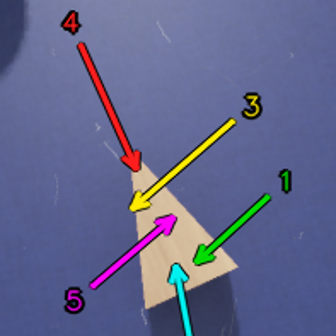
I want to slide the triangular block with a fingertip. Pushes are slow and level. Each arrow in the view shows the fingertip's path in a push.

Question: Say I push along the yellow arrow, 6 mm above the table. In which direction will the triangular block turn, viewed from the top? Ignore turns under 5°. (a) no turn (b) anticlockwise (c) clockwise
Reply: b
